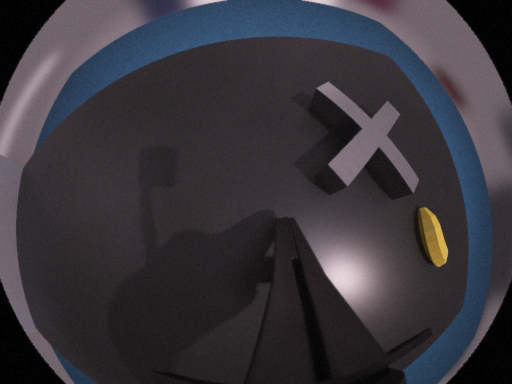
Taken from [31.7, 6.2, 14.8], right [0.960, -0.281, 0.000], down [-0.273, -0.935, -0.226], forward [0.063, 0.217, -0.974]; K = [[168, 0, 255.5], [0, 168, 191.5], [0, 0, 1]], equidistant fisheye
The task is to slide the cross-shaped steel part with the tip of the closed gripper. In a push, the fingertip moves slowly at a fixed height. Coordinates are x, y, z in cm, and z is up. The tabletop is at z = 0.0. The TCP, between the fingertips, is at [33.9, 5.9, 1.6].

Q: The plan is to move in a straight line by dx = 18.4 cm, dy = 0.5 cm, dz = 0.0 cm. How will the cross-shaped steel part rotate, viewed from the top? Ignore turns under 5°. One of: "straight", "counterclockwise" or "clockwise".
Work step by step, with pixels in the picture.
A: The push goes from [284, 224] to [413, 168].
In the picture, it goes mostly right.
The center of mass is at [366, 140].
The push's line passes below the center of mass.
Pushing right, below the center of mass, turns it counterclockwise.
Answer: counterclockwise

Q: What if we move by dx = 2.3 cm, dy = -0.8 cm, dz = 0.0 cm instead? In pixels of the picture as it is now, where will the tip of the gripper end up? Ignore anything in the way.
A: [313, 225]
